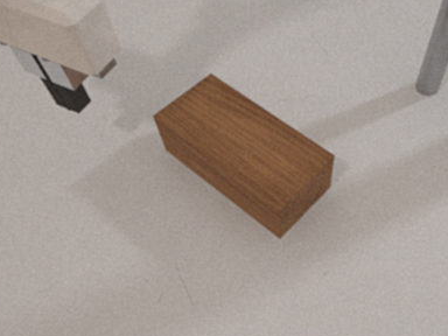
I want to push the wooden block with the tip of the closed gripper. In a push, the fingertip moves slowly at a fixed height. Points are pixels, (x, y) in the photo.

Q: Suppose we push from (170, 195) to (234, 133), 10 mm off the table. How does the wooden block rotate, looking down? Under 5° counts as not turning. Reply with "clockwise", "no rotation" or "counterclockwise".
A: clockwise
